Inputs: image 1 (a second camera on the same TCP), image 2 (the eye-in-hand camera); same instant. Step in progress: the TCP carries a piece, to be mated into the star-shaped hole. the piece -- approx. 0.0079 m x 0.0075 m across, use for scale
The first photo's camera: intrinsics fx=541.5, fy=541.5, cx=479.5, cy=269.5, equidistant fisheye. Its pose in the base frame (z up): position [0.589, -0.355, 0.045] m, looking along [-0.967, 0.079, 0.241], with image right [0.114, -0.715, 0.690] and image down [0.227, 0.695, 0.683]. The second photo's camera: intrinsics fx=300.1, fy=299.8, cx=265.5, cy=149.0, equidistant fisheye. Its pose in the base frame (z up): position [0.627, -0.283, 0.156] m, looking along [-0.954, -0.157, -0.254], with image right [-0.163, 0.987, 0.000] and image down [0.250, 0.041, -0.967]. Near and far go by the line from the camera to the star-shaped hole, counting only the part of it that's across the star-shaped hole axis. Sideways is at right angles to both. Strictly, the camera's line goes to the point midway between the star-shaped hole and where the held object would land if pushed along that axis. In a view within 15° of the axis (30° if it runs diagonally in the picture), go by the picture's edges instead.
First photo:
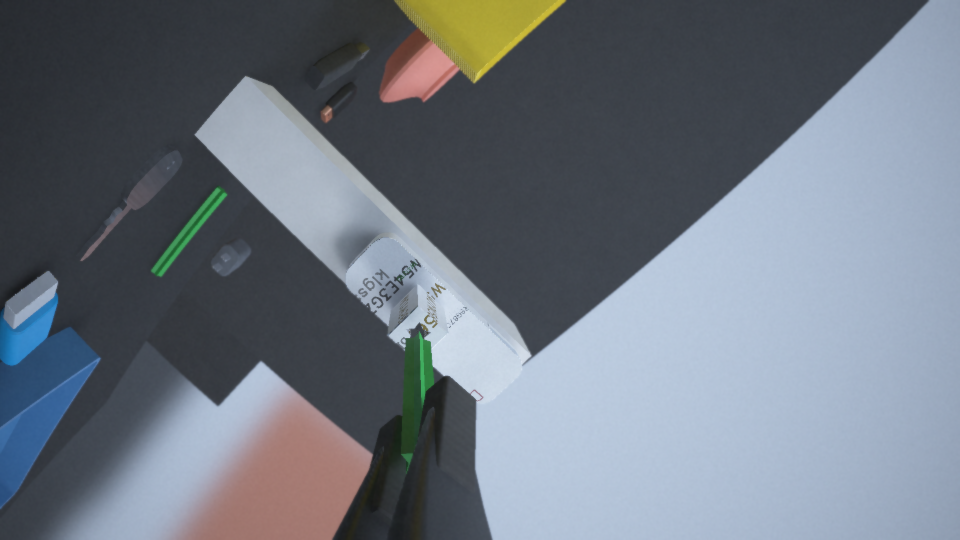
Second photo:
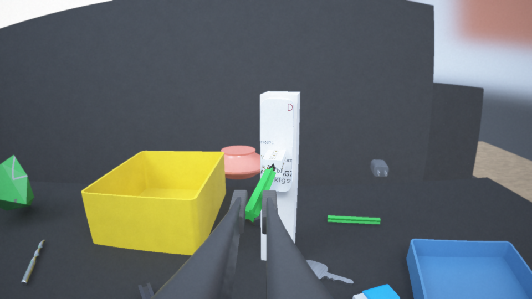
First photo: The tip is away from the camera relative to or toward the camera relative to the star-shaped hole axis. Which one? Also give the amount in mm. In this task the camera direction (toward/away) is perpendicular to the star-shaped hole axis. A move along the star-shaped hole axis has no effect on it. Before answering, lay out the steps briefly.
The first photo: tip at (417, 343), star-shaped hole at (417, 334)
The second photo: tip at (270, 172), star-shaped hole at (272, 168)
Let g be the gap along the axis, d the offset away from the first photo's camera, and s the offset to the right in the first photo
s ≈ -0.1 mm
In the first photo it looks 2.8 mm out along the axis: 0.34 g + 0.94 d = 2.8
In the second photo it looks 2.9 mm out along the axis: 0.34 g - 0.87 d - 0.35 s = 2.9
Solving: g = 8.3 mm, d = 0.0 mm
Final answer: 0.0 mm

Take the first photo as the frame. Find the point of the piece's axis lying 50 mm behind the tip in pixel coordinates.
(419, 422)

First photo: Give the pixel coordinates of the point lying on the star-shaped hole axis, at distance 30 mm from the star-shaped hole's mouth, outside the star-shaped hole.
(418, 372)

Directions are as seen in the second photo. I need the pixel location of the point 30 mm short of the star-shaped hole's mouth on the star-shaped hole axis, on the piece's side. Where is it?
(265, 183)

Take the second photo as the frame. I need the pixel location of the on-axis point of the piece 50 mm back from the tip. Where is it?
(256, 202)

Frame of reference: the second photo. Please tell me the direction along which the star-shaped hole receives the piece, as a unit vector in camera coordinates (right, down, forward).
[0.16, -0.25, 0.95]

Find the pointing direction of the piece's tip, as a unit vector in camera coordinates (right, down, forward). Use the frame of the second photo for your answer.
[0.16, -0.25, 0.95]

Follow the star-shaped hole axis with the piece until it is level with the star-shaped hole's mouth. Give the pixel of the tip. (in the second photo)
(272, 168)

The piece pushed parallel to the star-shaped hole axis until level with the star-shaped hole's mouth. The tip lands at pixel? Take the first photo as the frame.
(417, 334)
